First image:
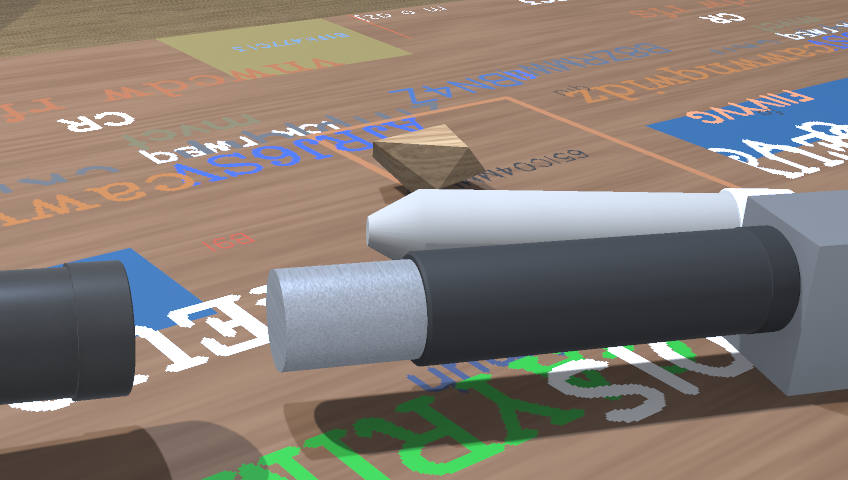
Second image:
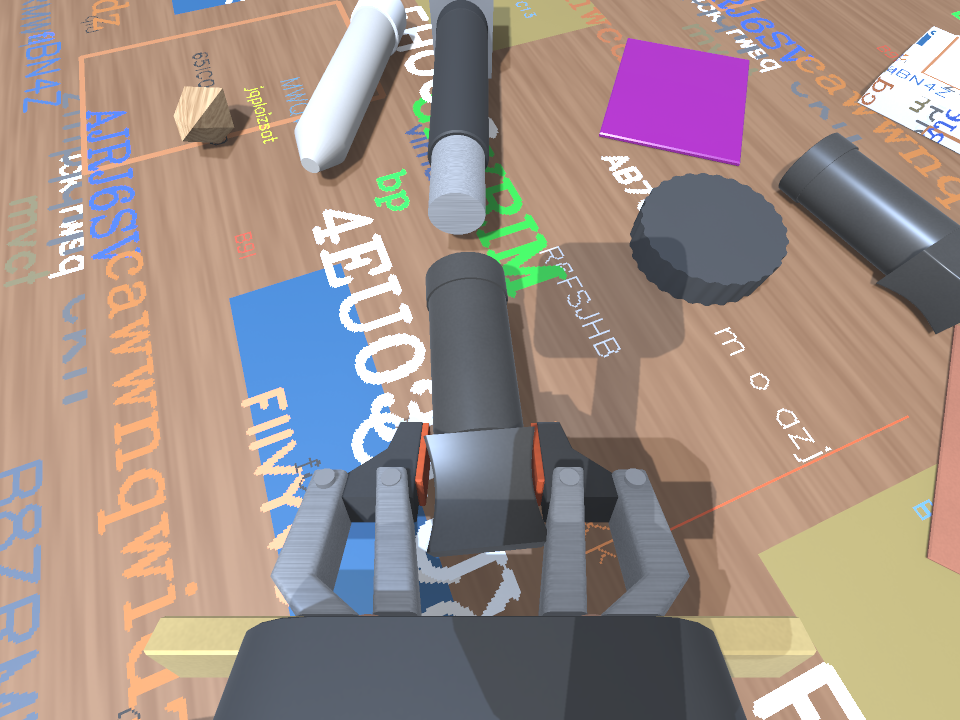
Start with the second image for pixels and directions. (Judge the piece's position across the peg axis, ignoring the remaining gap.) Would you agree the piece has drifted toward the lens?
Yes
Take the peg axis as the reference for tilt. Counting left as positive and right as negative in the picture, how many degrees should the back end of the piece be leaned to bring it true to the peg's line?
5°
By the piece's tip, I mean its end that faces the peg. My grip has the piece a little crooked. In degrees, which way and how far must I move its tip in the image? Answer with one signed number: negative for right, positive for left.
-5°
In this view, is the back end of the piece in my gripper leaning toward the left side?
No
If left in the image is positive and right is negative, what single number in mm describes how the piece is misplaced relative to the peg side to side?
-3.4 mm
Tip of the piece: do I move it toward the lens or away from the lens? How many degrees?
Toward the lens, 3°
